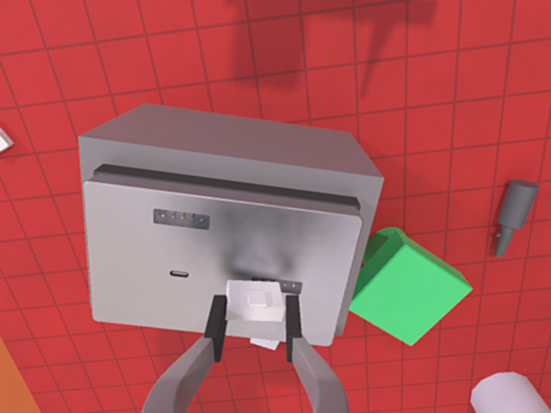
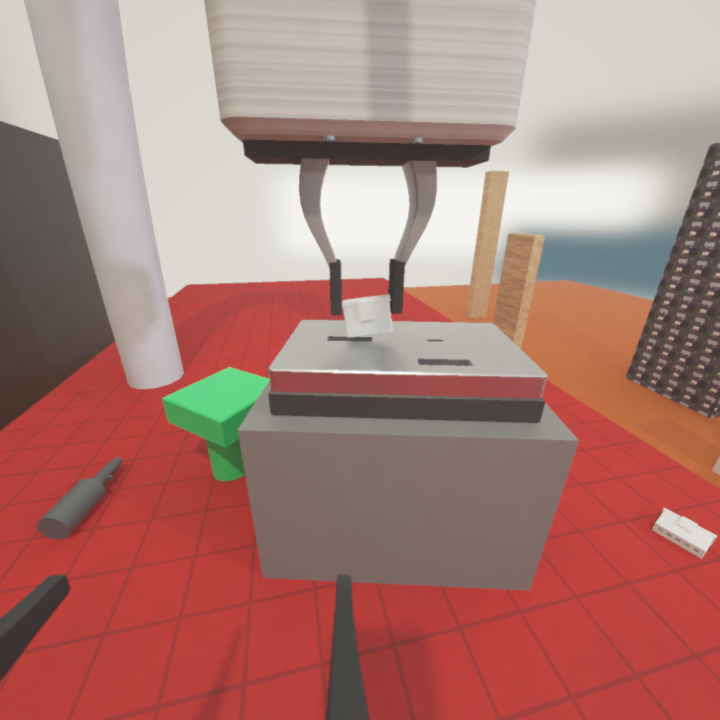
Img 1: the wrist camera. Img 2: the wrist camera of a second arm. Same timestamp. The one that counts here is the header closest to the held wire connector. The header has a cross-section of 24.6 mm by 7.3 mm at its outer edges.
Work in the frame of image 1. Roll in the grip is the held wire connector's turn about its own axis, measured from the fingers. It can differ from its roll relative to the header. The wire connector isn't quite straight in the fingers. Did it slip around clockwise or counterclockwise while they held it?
It slipped around clockwise, 9 degrees.
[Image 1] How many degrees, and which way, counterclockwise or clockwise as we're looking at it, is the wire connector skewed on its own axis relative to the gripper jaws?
9 degrees clockwise
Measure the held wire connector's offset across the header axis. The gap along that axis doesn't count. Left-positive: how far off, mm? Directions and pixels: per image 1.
11.1 mm
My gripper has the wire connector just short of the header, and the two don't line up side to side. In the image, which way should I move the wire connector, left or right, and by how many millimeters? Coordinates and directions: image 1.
Right, 11.1 mm
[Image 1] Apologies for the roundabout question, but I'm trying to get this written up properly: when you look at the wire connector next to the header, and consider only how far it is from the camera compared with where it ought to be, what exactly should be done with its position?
Move it farther from the camera
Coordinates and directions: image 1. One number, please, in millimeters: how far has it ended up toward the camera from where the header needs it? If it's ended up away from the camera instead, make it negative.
+1.2 mm
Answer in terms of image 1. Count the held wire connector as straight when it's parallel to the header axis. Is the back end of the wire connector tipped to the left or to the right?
right
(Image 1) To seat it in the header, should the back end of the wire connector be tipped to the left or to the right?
left
